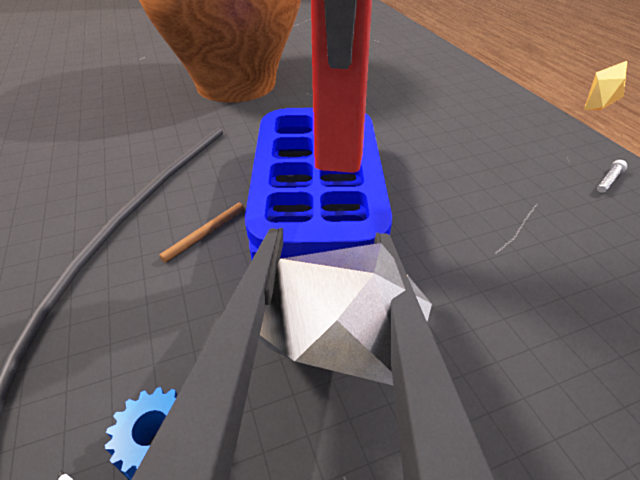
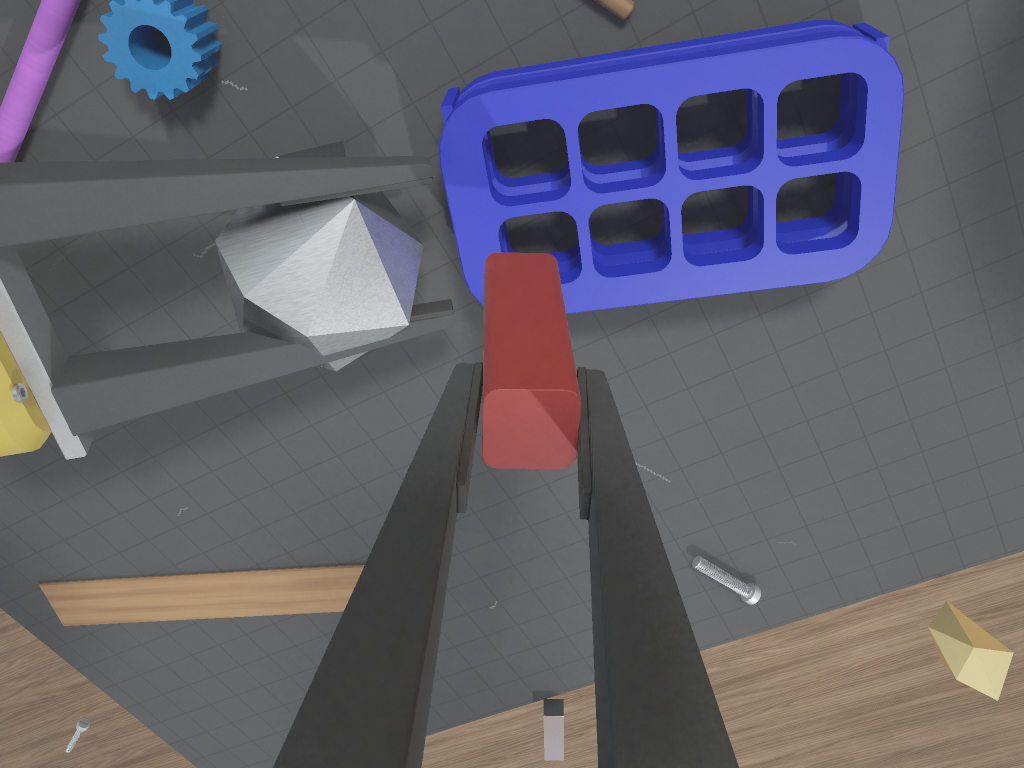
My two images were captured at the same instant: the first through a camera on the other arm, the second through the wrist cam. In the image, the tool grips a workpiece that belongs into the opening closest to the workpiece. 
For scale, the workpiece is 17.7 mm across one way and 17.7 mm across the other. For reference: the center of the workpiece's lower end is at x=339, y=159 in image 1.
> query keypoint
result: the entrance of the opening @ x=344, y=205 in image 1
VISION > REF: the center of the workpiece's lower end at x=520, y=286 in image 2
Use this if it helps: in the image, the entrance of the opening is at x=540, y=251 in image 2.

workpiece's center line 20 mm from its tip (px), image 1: x=340, y=111
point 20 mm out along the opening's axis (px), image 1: x=345, y=168
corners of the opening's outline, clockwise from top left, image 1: x=319, y=191, x=365, y=190, x=370, y=221, x=320, y=222
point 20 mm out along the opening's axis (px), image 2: x=539, y=283
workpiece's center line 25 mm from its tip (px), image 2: x=523, y=335
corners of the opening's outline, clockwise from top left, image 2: x=495, y=219, x=574, y=208, x=584, y=281, x=508, y=290
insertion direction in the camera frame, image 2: [0.04, -0.54, 0.84]
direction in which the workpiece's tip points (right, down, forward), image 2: [-0.02, -0.53, 0.85]
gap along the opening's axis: 27.0 mm
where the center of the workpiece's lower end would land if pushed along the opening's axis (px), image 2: x=523, y=242
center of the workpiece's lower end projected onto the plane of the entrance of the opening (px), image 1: x=337, y=211
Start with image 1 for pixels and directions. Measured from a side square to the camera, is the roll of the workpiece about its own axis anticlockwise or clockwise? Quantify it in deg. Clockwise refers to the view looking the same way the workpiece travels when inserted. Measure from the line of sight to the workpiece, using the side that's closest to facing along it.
clockwise, 7 degrees
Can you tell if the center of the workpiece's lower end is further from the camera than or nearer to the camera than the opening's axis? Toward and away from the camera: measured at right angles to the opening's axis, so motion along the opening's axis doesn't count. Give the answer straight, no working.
nearer
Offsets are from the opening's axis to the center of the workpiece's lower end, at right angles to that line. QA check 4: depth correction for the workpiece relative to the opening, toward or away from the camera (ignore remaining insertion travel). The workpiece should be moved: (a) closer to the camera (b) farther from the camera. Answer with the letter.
b
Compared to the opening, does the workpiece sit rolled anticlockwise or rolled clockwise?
clockwise
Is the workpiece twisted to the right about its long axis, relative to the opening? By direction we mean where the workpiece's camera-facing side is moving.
no
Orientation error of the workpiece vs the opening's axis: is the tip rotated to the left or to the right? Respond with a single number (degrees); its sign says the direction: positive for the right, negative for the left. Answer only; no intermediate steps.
1
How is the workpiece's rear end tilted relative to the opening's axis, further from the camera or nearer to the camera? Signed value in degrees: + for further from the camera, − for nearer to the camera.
4
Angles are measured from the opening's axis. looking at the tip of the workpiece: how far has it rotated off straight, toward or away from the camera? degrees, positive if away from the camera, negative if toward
-4°
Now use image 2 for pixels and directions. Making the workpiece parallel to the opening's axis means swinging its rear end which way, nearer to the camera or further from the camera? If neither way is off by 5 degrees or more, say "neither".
neither
